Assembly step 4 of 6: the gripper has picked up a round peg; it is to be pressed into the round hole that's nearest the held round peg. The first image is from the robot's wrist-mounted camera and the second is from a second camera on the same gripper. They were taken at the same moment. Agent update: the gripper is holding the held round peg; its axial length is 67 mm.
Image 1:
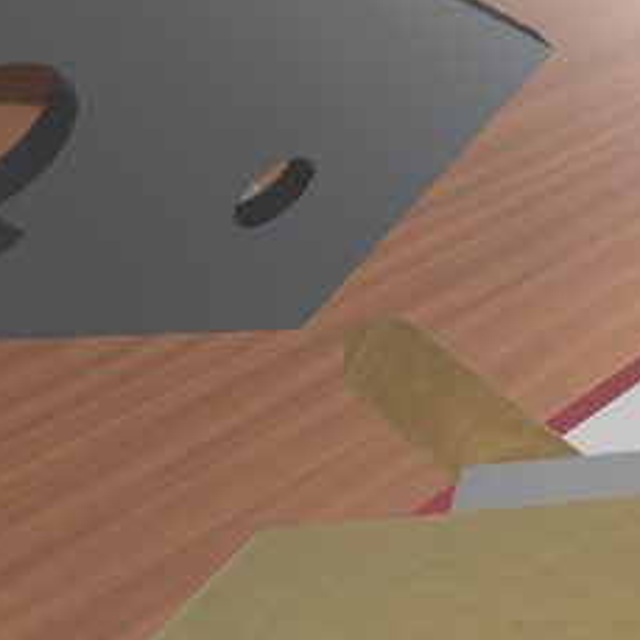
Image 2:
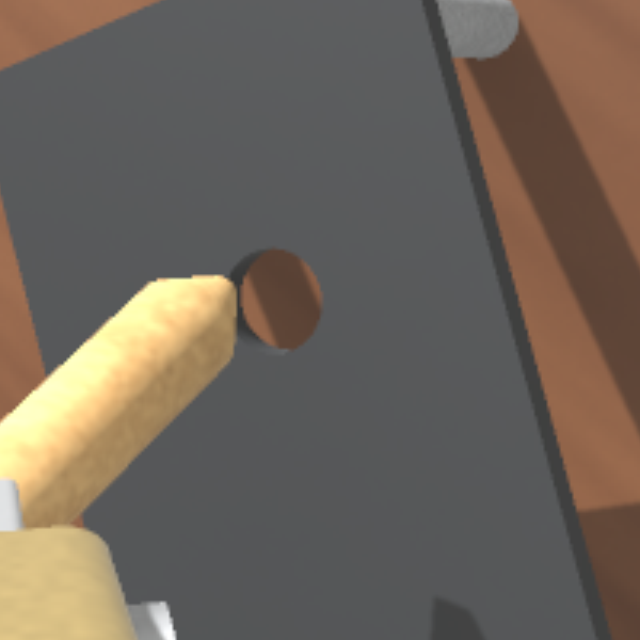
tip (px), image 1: [355, 335]
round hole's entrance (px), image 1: [274, 193]
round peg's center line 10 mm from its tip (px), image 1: [431, 398]
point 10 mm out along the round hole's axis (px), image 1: [361, 288]
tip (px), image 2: [223, 289]
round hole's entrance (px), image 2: [272, 301]
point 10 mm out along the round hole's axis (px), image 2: [197, 315]
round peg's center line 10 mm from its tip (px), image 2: [128, 382]
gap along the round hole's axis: 1.18 cm
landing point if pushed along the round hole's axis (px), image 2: [310, 274]
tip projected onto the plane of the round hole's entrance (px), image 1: [255, 224]

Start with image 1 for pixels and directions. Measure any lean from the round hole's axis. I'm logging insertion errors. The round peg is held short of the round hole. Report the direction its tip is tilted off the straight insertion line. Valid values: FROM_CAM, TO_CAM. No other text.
FROM_CAM

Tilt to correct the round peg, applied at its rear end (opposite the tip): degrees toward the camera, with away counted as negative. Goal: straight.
-29°

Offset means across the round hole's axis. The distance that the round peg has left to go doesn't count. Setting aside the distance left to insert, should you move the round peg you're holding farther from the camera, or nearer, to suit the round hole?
Nearer

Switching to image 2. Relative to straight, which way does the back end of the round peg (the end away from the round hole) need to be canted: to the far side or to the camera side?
Camera side

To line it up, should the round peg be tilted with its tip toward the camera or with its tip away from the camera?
Tilt it 15° with its tip away from the camera.

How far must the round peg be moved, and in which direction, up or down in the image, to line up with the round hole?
1.3 mm down
